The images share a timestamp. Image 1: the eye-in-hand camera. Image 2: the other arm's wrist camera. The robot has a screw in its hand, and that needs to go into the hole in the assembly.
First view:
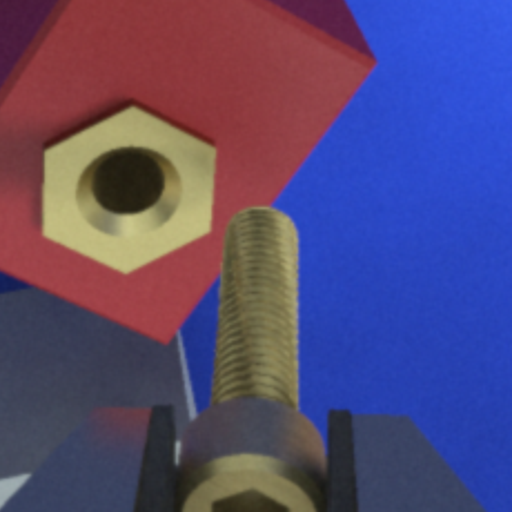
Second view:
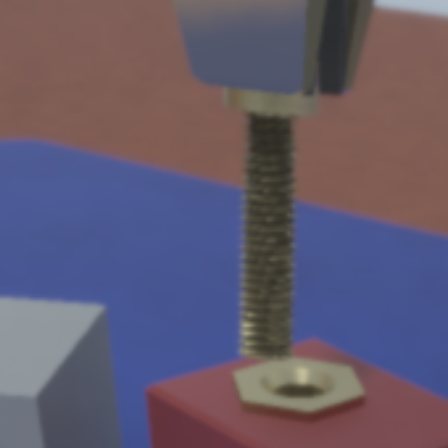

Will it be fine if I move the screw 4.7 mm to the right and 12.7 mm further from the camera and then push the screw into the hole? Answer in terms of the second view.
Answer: No. Tilt the screw's tail end 3 deg to the left and 10 deg nearer to the camera, pivoting on its tip. Then make that move, and push it straight in.
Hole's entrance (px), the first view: [129, 192]
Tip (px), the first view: [261, 234]
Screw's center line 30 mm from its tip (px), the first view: [252, 436]
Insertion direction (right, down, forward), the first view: [-0.14, -0.39, 0.91]
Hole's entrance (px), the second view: [298, 382]
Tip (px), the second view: [266, 355]
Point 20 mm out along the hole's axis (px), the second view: [294, 254]
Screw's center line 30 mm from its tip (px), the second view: [270, 129]
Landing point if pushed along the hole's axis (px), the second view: [268, 416]
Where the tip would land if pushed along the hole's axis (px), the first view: [247, 187]

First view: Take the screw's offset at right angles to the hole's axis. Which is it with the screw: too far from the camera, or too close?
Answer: Too far from the camera, 2.6 mm.

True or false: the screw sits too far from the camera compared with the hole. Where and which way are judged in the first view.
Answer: True
